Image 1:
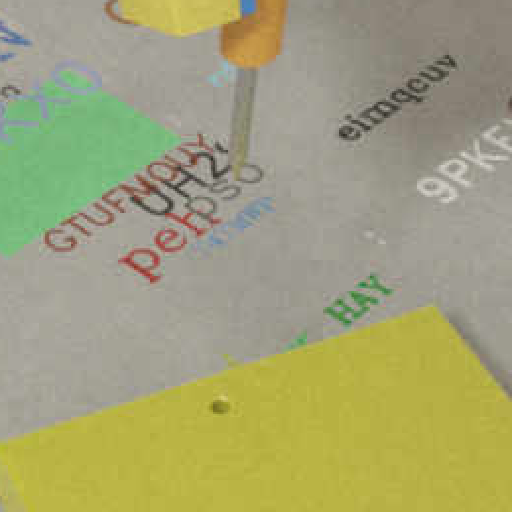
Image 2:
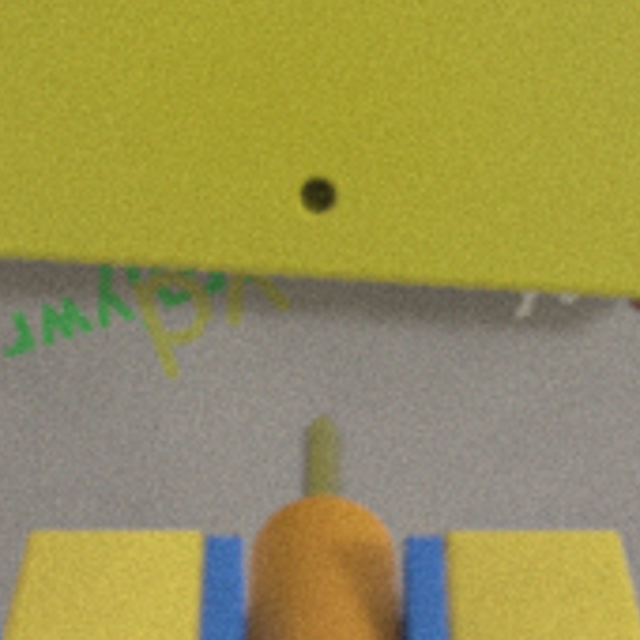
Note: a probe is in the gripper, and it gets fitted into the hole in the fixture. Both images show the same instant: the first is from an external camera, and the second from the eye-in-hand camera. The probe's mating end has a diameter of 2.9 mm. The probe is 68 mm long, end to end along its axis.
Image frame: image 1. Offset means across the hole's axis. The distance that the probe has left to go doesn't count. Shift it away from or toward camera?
Toward
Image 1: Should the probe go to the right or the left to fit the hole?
It should go to the right.
